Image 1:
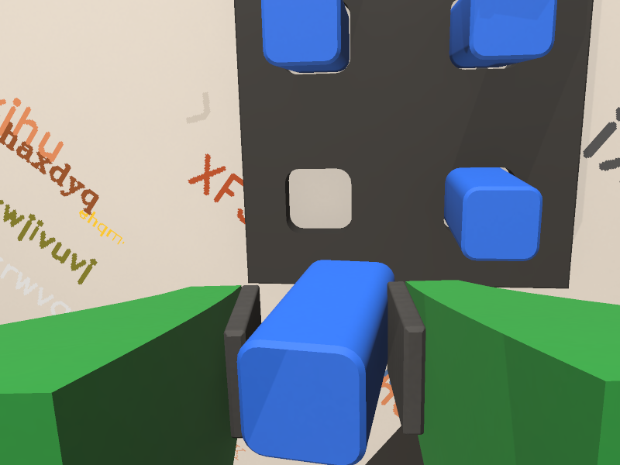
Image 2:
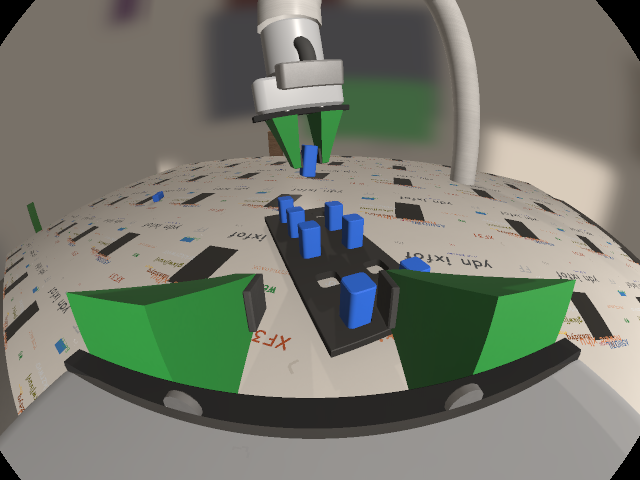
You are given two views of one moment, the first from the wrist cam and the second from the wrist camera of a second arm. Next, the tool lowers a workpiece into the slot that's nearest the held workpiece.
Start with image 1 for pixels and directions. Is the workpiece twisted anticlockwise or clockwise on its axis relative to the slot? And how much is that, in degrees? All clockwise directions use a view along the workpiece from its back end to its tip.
0°
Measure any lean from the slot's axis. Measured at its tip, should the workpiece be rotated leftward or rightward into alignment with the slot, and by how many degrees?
Leftward, 7°
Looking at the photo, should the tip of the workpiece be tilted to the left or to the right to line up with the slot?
To the left.
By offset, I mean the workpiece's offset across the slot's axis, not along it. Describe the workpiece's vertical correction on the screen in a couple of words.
Move it up
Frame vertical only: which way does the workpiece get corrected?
Toward the top
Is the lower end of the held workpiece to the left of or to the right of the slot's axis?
Right
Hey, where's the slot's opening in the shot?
(318, 201)
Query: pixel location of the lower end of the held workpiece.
(350, 302)
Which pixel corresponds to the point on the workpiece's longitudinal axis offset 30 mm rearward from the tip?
(304, 396)
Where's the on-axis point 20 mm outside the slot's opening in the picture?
(307, 220)
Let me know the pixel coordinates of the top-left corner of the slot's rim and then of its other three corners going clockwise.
(284, 169), (351, 168), (351, 234), (286, 233)
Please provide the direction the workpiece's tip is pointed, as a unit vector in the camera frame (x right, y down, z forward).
[0.24, -0.22, 0.95]
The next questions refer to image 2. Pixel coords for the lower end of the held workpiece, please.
(307, 175)
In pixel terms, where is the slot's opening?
(319, 214)
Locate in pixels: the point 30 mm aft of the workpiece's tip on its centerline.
(309, 147)
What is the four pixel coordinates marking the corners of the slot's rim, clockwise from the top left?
(310, 212), (323, 210), (329, 215), (315, 217)
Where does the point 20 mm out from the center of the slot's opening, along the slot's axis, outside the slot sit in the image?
(319, 196)
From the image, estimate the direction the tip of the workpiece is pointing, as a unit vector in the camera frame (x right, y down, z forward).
[-0.09, 0.88, 0.46]
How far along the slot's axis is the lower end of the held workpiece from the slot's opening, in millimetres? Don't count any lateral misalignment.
41.8 mm
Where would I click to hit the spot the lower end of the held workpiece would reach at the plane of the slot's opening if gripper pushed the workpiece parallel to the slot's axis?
(308, 212)
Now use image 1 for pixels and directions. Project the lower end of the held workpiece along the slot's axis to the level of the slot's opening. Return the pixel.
(359, 238)
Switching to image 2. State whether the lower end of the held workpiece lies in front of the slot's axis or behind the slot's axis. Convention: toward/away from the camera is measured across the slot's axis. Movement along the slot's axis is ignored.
Behind
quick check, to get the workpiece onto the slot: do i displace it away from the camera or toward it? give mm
toward the camera, 5.1 mm
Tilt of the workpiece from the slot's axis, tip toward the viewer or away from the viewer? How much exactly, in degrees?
Toward, 2°
